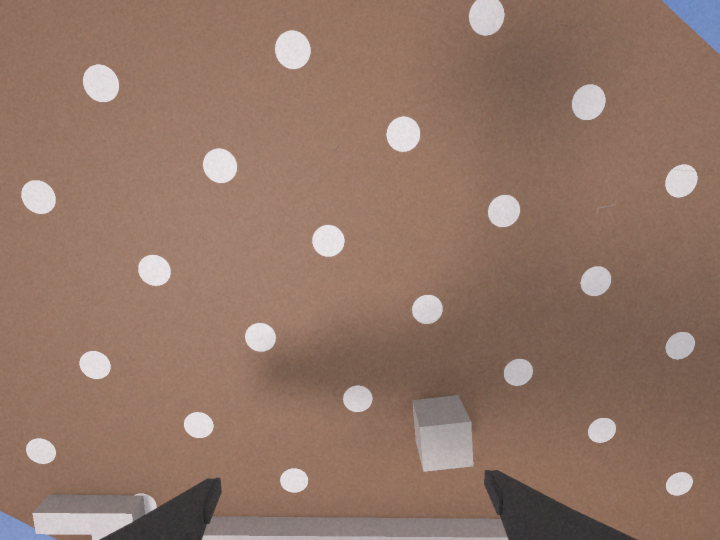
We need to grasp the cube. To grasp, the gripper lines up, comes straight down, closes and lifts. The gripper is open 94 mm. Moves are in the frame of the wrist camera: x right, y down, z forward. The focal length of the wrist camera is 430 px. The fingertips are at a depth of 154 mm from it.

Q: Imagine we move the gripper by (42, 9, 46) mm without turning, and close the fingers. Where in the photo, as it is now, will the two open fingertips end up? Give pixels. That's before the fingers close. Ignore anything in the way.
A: (344, 454) and (545, 449)

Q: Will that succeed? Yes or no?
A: No

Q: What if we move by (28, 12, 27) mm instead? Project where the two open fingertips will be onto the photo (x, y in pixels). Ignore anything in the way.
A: (309, 480) and (531, 473)

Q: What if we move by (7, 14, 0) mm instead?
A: (241, 523) and (503, 515)

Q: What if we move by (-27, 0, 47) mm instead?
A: (196, 433) and (398, 428)
